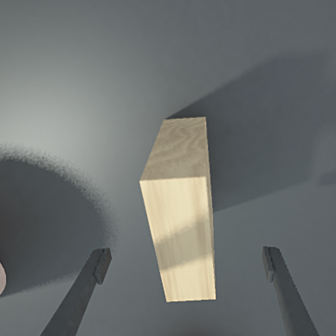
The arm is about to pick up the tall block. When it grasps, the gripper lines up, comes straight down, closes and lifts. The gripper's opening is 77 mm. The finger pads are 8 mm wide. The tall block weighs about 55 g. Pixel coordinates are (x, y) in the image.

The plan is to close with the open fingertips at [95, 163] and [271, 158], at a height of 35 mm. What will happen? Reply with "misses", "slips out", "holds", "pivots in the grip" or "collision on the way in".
holds
